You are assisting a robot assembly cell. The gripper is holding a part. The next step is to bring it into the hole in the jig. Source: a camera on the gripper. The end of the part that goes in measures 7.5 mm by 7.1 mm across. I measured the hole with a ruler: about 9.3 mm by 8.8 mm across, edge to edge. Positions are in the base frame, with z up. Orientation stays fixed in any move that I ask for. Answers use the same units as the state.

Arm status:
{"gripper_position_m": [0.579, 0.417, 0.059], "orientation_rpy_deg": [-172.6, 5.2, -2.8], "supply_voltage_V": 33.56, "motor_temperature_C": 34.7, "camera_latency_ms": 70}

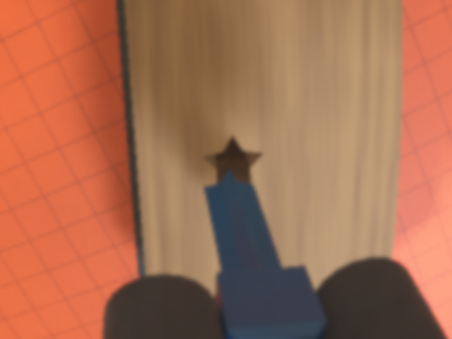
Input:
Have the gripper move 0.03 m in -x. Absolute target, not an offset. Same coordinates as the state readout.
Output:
[0.549, 0.417, 0.059]
